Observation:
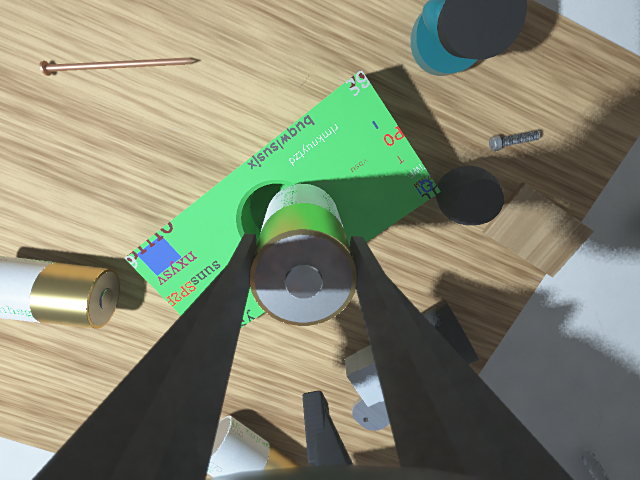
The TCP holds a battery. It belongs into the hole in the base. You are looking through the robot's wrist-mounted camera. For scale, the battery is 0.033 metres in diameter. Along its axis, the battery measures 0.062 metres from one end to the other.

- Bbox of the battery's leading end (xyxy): [266, 183, 338, 252]
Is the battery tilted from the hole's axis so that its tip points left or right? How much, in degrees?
4° left
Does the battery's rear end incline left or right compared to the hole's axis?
Right
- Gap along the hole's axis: 3 mm
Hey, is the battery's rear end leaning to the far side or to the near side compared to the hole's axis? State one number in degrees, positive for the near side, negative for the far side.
-2
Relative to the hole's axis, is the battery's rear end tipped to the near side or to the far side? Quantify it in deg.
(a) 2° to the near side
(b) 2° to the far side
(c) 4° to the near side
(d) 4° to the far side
b
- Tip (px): [302, 219]
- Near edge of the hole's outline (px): [288, 186]
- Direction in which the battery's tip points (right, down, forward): [-0.05, -0.36, 0.93]
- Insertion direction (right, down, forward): [0.00, -0.32, 0.95]
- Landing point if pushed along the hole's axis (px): [302, 217]
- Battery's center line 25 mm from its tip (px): [302, 238]
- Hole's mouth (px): [278, 221]
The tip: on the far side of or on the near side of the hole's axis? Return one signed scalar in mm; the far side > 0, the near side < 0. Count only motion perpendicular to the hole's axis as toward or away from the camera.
-6
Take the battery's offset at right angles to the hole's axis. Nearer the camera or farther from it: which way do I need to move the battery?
Farther from it.
